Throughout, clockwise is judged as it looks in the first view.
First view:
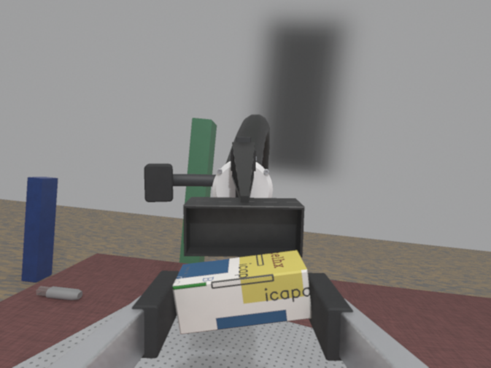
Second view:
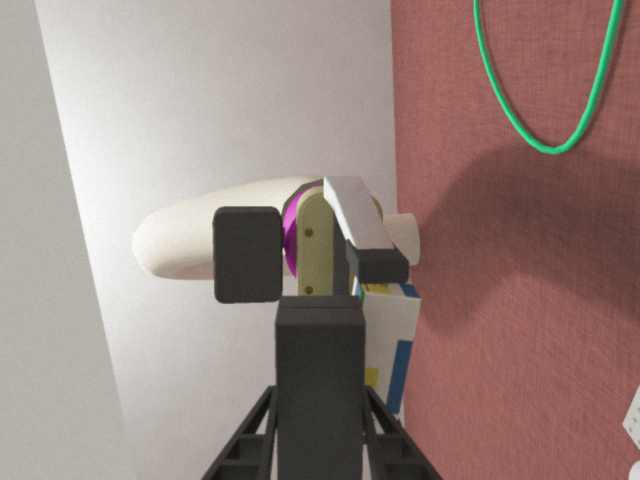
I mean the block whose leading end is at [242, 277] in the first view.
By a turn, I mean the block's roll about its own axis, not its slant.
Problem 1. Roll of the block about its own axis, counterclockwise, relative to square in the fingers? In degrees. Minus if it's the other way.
8
